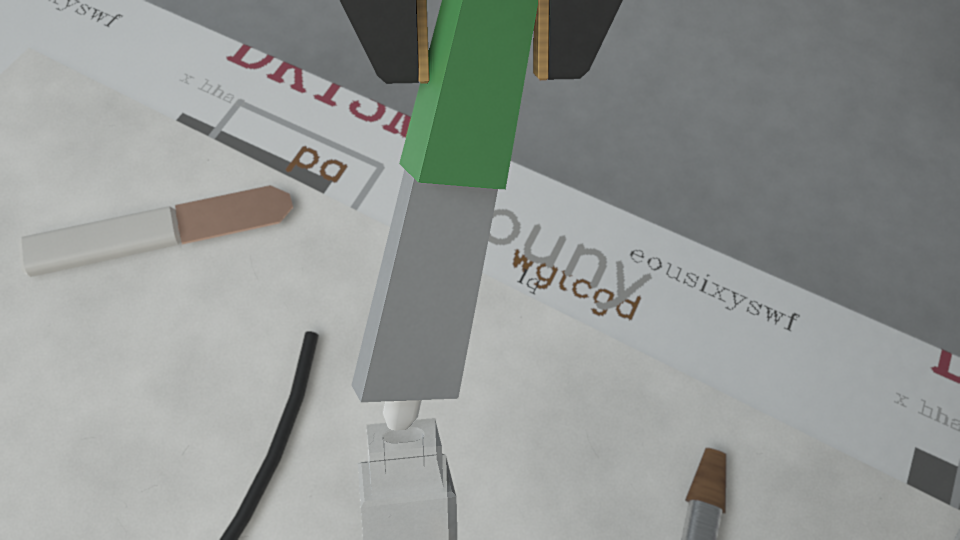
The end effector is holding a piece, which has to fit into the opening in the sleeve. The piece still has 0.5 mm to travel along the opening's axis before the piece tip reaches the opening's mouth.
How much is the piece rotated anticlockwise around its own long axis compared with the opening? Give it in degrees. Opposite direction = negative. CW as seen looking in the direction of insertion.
+15
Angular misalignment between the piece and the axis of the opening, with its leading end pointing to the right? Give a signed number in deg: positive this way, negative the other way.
-13
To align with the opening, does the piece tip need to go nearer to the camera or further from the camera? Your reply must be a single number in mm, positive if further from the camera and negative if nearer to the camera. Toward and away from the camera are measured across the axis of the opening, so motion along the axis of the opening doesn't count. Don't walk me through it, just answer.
-1
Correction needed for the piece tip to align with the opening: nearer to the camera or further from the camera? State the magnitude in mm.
1 mm nearer
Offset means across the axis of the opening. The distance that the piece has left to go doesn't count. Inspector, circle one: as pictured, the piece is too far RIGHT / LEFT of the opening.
Left
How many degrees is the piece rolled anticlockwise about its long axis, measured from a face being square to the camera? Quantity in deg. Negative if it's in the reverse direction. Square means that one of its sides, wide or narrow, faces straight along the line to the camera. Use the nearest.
+26
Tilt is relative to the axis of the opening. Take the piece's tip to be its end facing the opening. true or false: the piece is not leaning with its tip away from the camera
false
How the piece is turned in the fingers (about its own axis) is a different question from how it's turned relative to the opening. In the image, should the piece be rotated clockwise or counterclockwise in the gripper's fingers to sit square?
clockwise
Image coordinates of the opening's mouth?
(403, 434)
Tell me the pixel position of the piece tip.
(398, 426)
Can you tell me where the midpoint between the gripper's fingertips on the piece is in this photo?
(482, 79)
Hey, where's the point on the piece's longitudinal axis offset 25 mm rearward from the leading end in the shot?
(435, 253)
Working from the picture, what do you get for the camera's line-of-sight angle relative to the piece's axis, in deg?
58
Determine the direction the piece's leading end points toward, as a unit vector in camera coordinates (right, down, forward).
[-0.22, 0.91, 0.35]
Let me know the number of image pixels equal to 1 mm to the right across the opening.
7.7
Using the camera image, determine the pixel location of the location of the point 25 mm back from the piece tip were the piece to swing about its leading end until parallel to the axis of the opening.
(388, 246)
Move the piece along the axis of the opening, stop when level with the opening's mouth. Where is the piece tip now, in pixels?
(398, 429)
